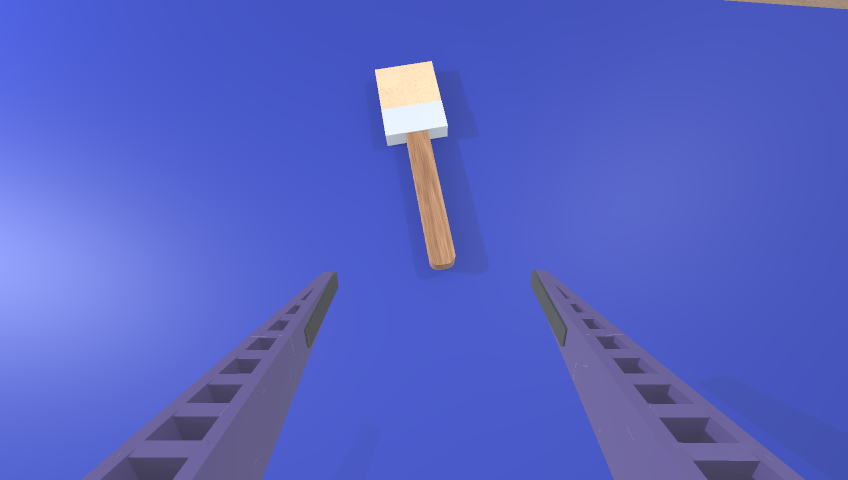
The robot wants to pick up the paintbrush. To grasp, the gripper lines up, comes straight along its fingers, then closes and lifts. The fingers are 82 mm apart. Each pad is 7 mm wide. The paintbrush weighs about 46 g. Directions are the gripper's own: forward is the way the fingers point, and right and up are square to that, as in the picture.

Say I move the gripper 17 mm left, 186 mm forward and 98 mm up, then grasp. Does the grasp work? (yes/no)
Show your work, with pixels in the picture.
Open fingertips: (358, 55) and (461, 53)
Their height above the table: 31 mm
Way in: clear.
Between the pads: nothing. They close 24 mm to the side of it.
Answer: no

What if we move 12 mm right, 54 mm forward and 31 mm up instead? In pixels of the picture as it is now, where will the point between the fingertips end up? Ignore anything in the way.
(454, 175)

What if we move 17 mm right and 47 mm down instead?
(471, 364)

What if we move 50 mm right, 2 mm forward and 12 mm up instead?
(554, 250)

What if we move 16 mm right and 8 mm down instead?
(470, 294)

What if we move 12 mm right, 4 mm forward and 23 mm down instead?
(459, 316)

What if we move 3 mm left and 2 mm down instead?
(426, 283)

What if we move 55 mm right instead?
(565, 277)

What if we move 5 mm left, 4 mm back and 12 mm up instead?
(420, 257)
